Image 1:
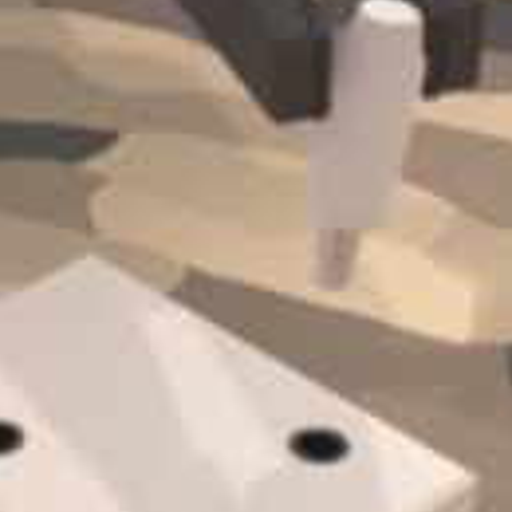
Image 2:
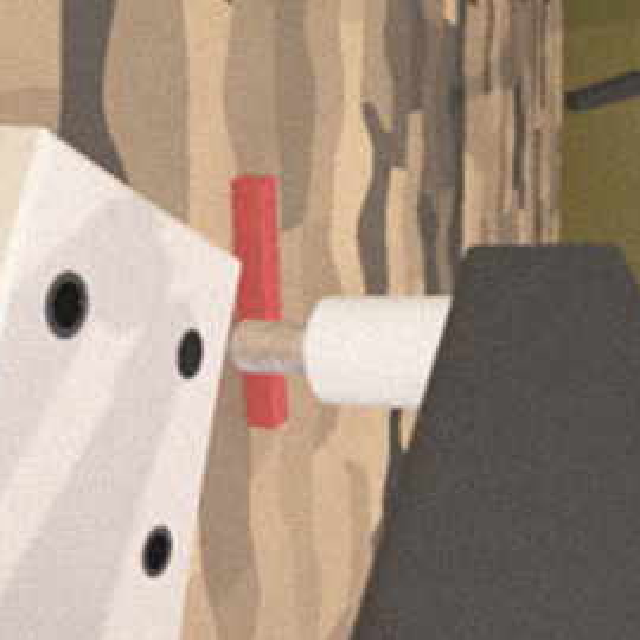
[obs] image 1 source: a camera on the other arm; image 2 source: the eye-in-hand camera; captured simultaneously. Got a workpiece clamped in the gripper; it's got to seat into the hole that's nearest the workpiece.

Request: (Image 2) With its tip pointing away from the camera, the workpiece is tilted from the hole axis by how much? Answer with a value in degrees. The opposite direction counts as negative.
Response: 6

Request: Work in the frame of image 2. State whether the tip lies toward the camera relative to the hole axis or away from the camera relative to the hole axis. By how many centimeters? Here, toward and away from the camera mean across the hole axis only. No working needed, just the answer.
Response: toward, 0.06 cm
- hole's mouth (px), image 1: (319, 445)
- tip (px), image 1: (328, 284)
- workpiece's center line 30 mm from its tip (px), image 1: (377, 70)
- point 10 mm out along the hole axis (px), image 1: (325, 384)
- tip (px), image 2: (240, 345)
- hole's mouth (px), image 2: (67, 305)
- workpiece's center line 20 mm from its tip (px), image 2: (414, 352)
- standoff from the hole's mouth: 2.49 cm
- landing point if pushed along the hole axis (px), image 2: (62, 314)
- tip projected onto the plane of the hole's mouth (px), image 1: (314, 440)

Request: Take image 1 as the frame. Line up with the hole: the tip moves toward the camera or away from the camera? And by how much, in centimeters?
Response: toward, 0.11 cm

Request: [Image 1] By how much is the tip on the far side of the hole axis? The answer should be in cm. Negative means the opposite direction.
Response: 0.11
